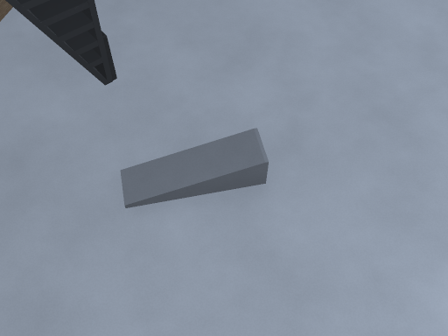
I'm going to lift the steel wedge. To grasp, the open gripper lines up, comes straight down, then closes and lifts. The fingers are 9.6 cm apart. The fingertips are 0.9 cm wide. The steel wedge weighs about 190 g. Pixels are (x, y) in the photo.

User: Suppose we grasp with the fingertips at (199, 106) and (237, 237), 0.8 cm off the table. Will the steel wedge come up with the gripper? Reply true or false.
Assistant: true
